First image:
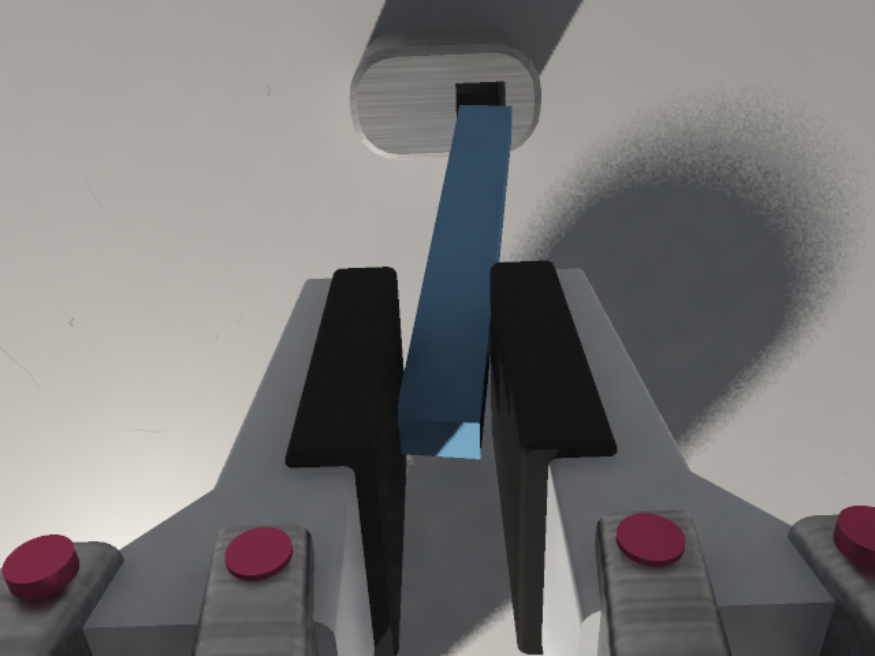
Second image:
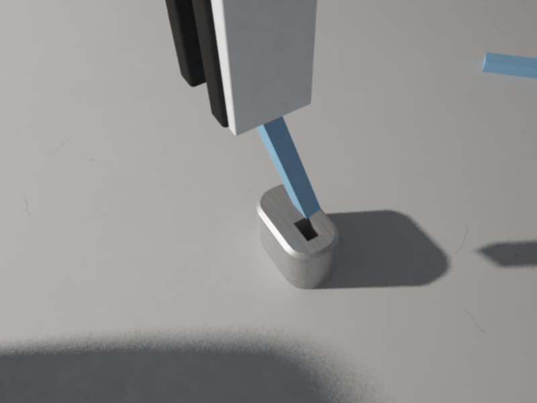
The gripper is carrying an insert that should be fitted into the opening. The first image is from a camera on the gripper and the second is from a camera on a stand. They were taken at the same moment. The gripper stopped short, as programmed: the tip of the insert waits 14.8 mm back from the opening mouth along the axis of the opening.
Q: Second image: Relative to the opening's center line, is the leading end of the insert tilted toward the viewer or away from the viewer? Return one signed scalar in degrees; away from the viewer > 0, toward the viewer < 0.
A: 1
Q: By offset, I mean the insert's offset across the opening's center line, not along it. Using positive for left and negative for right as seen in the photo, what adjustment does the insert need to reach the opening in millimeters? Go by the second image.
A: -0.7 mm
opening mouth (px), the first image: (481, 99)
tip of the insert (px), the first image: (485, 121)
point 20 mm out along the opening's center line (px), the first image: (487, 123)
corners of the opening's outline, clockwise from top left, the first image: (455, 83), (506, 81), (506, 116), (456, 118)
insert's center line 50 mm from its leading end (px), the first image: (460, 289)
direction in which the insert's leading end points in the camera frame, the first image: [0.12, -0.68, 0.73]
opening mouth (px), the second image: (307, 228)
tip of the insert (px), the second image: (306, 206)
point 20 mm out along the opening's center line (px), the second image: (308, 196)
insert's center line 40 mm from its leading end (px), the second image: (273, 131)
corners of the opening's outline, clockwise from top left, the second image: (293, 223), (308, 215), (322, 233), (307, 241)
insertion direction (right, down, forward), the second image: [0.05, 0.63, 0.78]
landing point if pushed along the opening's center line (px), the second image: (306, 229)
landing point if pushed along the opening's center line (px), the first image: (481, 104)
